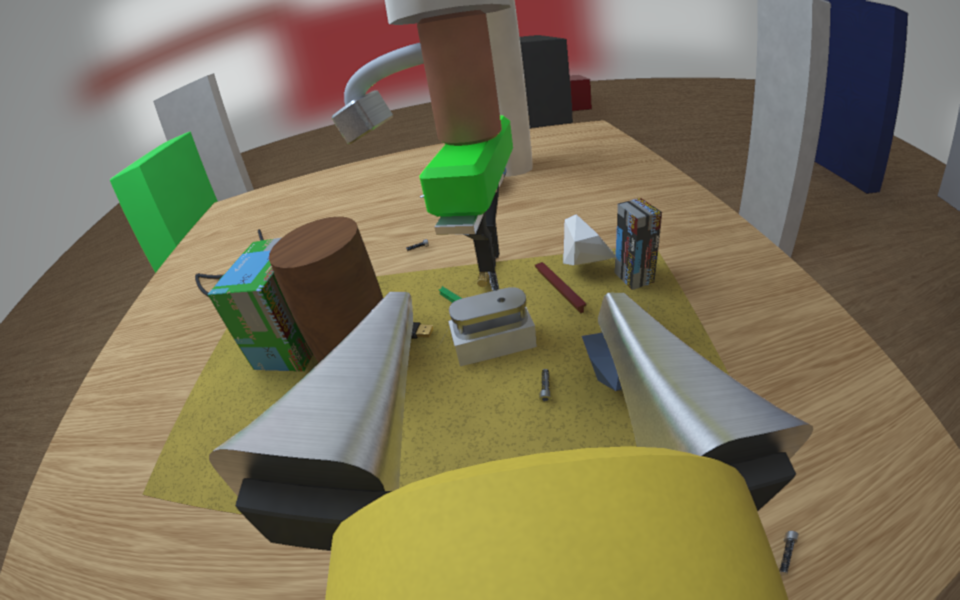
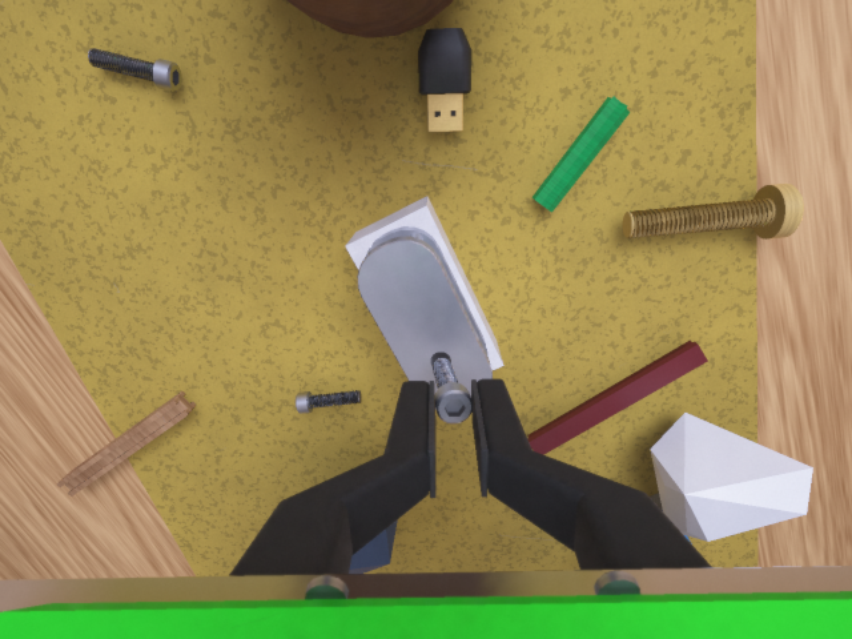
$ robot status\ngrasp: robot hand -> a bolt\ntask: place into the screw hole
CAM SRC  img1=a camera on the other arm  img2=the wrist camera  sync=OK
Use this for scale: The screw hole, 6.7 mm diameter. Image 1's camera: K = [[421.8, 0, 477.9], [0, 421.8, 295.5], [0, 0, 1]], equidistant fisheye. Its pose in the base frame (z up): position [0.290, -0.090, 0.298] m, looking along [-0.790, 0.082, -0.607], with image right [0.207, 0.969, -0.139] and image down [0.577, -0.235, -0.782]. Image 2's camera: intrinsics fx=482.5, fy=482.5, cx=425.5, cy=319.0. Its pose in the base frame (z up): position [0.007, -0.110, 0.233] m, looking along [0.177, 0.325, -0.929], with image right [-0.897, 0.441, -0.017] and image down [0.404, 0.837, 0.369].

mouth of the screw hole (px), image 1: (501, 300)
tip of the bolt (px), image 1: (495, 289)
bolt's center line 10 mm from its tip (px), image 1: (493, 277)
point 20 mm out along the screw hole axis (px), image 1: (498, 279)
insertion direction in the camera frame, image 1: [0.14, 0.78, 0.61]
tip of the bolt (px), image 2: (442, 366)
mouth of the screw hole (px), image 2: (440, 361)
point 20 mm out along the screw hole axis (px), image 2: (441, 392)
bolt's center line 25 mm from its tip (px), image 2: (453, 403)
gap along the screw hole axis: 10.3 mm
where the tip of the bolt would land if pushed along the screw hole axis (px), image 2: (441, 352)
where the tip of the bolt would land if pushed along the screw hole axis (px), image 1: (497, 299)

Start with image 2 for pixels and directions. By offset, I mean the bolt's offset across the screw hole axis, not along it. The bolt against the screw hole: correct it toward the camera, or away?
away

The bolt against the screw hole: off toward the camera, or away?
toward the camera

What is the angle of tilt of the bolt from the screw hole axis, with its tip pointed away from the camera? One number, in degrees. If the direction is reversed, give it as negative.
5.2

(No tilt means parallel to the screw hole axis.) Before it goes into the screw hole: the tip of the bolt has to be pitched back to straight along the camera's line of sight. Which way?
Toward the lens

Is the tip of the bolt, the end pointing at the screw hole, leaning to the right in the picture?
No
